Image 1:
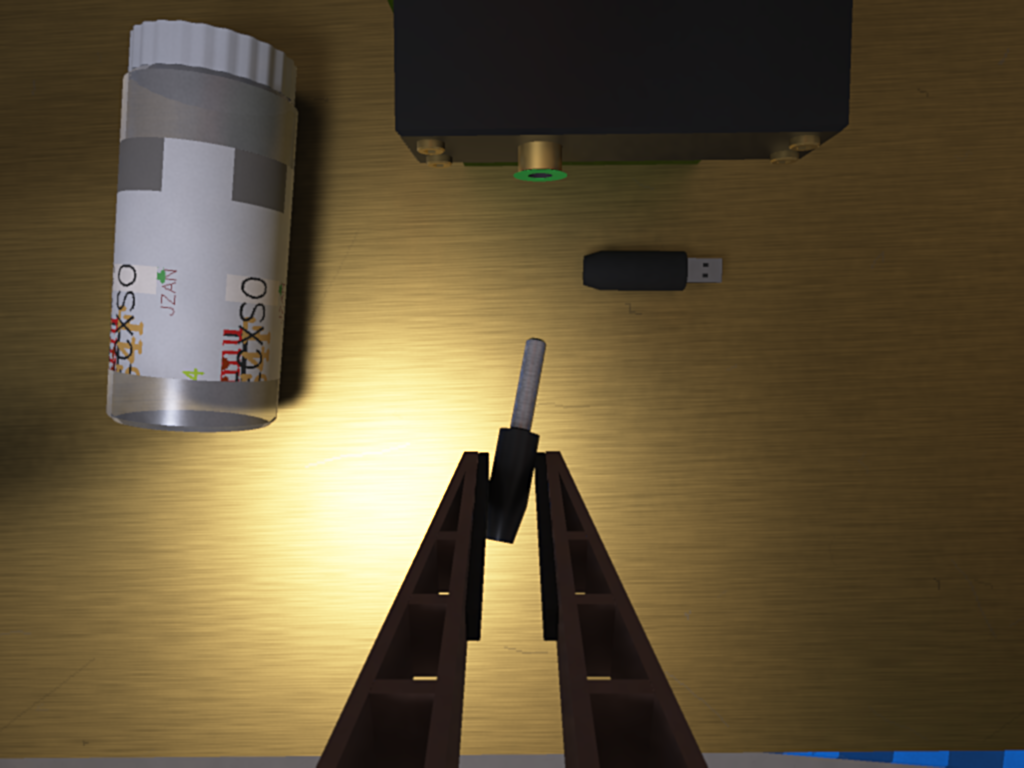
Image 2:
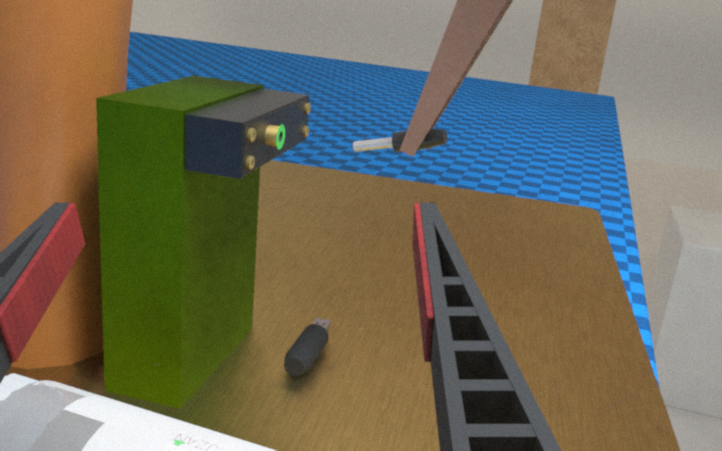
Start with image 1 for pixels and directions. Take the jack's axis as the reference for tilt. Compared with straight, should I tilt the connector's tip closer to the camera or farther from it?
Closer to the camera.
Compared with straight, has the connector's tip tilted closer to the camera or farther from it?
Farther from the camera.
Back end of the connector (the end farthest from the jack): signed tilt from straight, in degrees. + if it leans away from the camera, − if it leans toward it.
-16°
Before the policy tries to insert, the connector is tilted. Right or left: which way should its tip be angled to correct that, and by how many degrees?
Left, 10 degrees
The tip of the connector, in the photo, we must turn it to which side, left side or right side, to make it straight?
left
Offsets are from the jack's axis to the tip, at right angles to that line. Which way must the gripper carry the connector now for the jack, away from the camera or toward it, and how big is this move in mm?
Away from the camera, 0.6 mm.
